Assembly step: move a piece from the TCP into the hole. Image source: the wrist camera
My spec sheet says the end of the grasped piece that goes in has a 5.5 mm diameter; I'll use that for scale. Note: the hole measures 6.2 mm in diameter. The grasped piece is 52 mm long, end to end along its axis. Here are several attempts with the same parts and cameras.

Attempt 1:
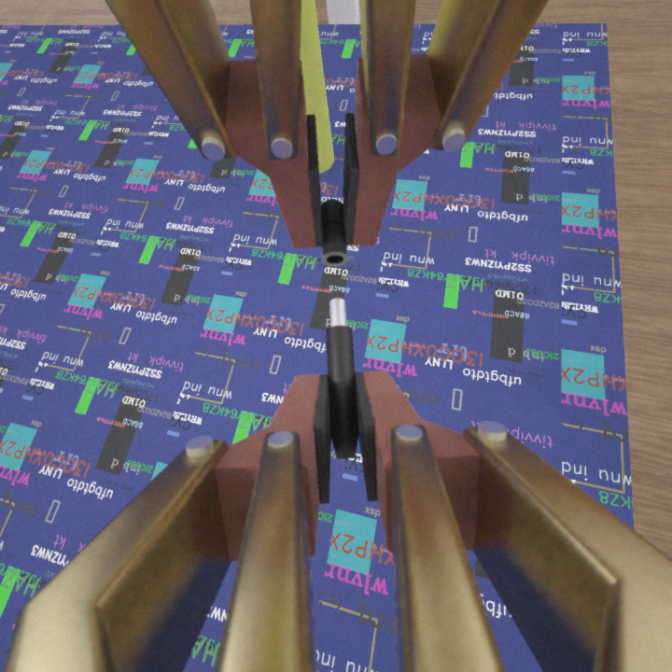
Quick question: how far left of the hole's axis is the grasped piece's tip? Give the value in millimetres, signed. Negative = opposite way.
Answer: 0.0

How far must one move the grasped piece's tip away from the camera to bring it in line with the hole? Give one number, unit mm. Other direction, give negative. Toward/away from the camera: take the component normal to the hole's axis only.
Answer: 0.0

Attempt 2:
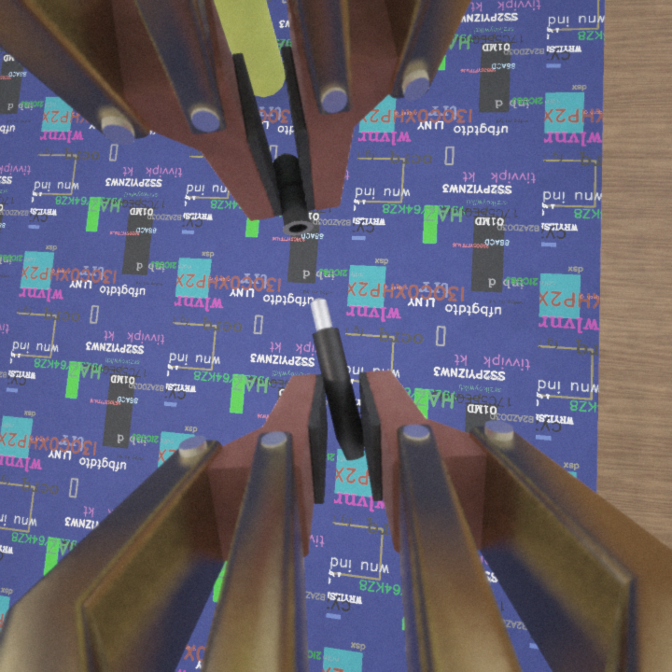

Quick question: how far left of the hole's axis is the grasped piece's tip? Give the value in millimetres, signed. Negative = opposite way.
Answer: -2.1

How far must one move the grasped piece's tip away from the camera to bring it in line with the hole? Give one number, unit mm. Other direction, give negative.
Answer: -3.2

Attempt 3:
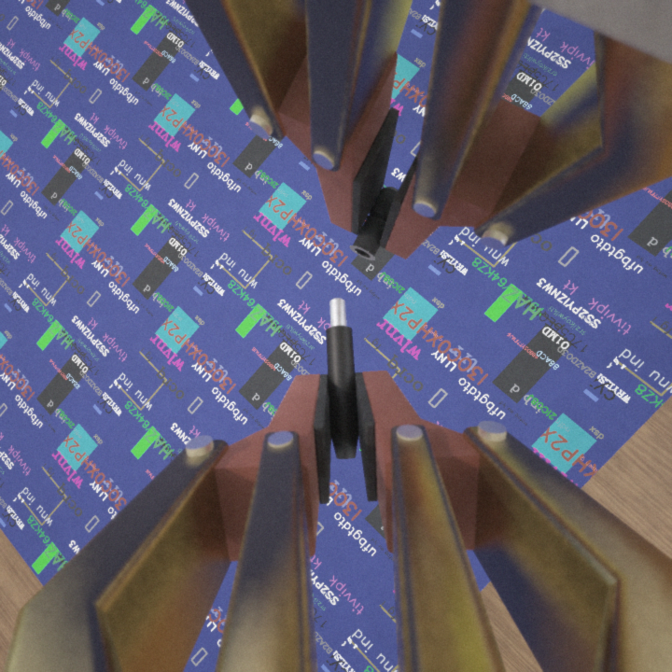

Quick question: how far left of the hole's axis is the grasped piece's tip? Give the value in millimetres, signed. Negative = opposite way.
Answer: 0.4

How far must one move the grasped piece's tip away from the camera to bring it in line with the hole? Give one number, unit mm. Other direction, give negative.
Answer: 2.1

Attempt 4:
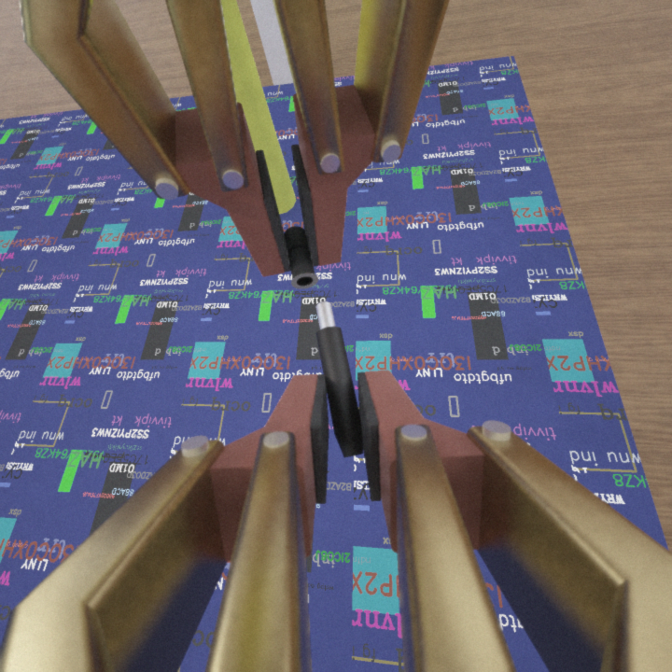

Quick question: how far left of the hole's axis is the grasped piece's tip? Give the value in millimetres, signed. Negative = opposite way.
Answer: -4.8

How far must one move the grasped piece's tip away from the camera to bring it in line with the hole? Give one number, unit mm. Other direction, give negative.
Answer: 0.1

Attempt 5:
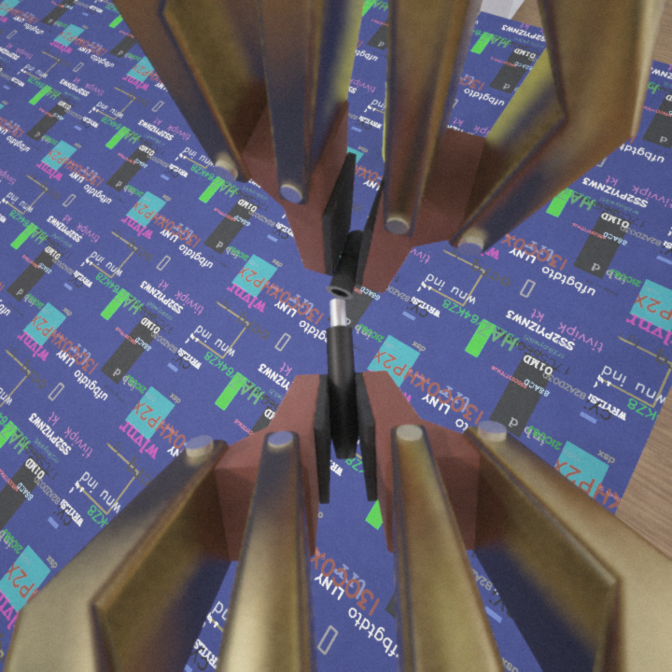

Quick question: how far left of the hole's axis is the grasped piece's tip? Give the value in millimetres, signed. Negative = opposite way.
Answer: 0.0

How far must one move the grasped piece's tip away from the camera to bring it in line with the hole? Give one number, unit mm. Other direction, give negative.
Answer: 0.2

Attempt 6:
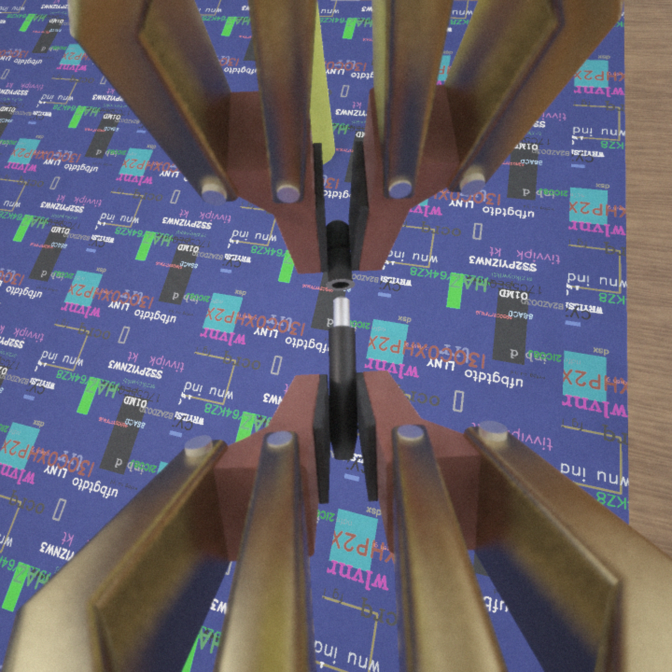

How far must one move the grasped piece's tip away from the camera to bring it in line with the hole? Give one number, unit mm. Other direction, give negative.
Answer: 1.3

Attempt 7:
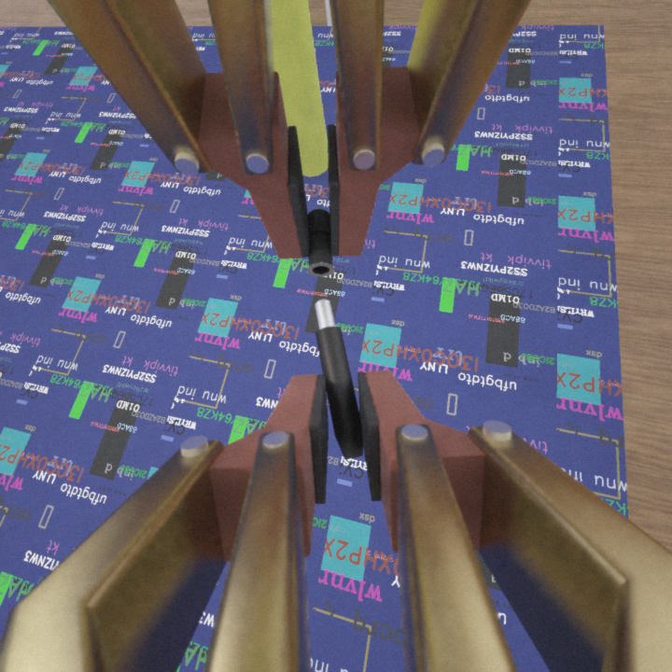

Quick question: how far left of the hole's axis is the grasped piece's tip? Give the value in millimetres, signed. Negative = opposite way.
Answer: 0.1

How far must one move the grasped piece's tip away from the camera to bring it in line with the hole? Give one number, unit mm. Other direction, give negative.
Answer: -0.1

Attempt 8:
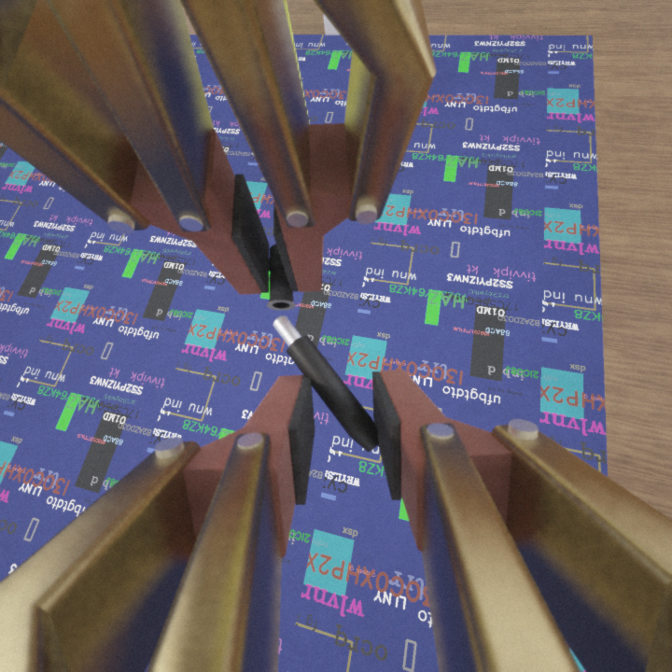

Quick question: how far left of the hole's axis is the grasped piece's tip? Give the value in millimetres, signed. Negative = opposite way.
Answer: 1.0

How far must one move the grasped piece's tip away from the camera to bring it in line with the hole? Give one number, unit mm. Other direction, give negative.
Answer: 3.9
